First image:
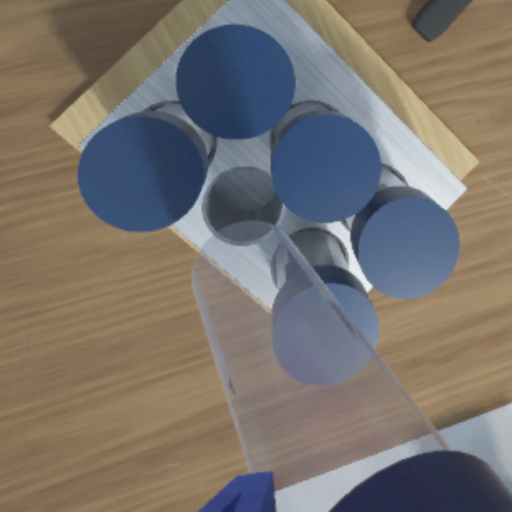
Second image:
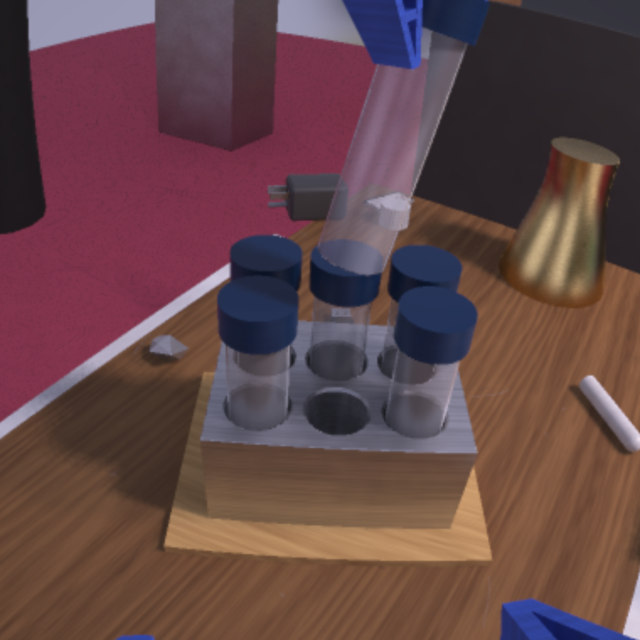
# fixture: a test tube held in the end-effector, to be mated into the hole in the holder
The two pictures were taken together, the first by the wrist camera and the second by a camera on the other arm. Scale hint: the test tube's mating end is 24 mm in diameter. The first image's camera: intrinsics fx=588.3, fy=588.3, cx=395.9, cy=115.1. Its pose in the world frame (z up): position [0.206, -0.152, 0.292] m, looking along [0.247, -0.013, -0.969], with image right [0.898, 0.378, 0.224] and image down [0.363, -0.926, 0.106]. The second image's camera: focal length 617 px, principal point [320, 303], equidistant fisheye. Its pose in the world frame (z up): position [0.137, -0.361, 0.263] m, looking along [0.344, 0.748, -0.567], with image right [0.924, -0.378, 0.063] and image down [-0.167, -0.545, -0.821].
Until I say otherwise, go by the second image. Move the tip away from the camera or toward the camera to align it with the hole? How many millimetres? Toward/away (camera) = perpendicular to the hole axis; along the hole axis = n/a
toward, 3 mm
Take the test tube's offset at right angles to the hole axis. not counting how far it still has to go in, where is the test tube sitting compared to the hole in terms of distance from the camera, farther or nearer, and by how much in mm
farther, 3 mm
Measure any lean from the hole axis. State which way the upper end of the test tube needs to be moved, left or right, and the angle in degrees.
Left, 12.5 degrees
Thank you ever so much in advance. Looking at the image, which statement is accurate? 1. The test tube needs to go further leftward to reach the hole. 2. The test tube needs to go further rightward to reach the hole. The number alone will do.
2
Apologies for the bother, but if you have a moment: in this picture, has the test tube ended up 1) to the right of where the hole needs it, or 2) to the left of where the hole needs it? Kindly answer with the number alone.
2
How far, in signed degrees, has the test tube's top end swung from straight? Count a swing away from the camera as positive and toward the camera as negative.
+7.1°
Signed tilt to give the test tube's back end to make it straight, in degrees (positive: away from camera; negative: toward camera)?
-7.1°
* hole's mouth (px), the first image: [244, 206]
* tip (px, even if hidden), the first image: [245, 268]
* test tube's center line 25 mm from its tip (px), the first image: [273, 322]
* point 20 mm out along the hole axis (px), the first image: [242, 223]
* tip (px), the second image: [350, 258]
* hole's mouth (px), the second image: [337, 410]
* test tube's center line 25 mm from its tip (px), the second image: [373, 192]
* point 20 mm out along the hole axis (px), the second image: [341, 373]
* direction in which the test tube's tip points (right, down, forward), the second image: [-0.29, 0.84, 0.46]
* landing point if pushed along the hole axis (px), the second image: [335, 404]
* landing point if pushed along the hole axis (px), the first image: [250, 197]
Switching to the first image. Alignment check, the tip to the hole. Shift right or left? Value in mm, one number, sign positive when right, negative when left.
-2
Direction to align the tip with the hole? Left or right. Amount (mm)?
left, 2 mm
